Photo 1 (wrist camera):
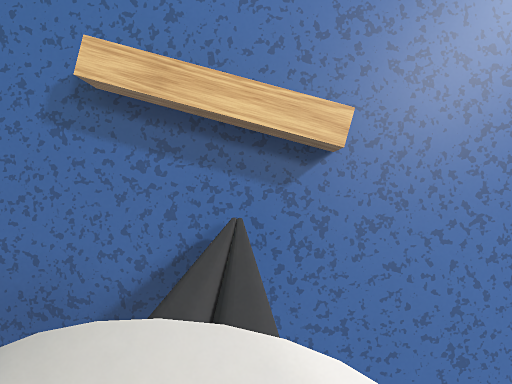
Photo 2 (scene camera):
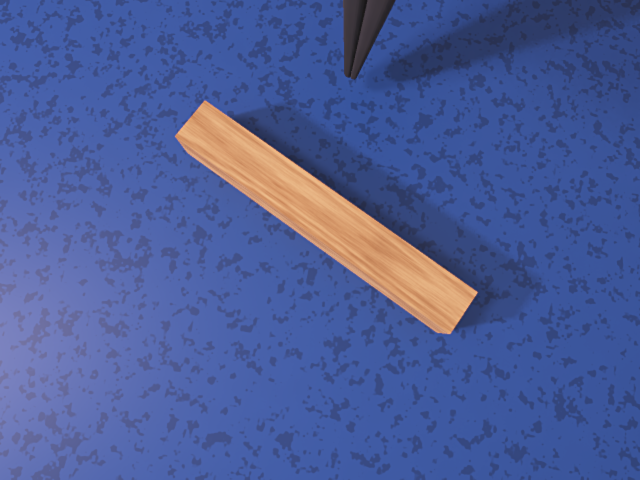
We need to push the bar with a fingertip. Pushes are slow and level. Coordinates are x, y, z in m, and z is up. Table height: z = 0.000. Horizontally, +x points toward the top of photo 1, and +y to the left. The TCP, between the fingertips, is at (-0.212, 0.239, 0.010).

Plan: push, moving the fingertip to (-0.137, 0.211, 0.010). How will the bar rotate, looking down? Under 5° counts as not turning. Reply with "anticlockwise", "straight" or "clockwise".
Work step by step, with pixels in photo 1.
The push goes from (237, 225) to (294, 72).
In photo 1, it goes mostly up.
The center of mass is at (216, 97).
The push's line passes right of the center of mass.
Pushing up, right of the center of mass, turns it counterclockwise.
Answer: anticlockwise

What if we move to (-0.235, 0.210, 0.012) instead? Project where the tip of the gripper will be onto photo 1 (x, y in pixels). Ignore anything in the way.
(295, 272)
